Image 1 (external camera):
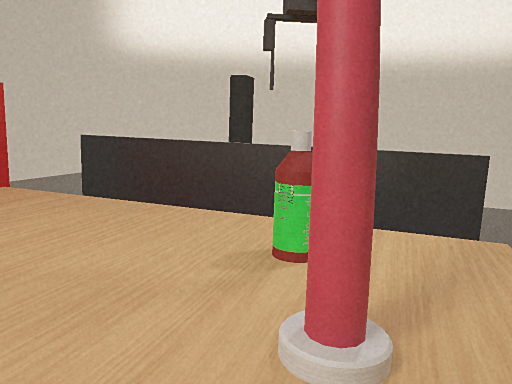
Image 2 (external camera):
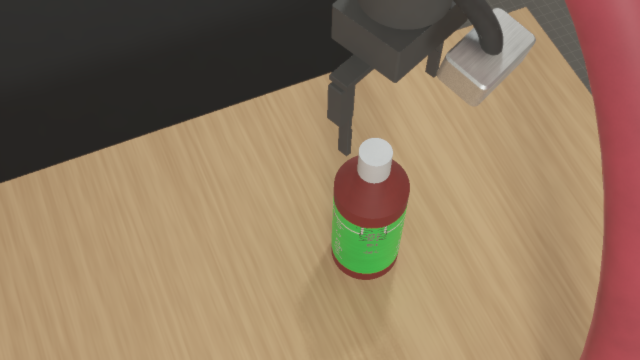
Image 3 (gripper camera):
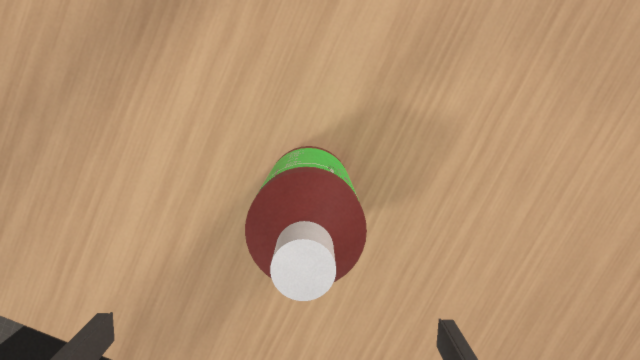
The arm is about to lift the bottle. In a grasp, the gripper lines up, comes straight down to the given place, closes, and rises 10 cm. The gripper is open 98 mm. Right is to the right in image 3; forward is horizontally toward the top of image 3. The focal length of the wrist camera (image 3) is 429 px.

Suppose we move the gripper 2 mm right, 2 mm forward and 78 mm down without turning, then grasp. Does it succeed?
Yes

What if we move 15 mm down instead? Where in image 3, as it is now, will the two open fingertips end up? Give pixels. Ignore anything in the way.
[134, 302] and [424, 308]
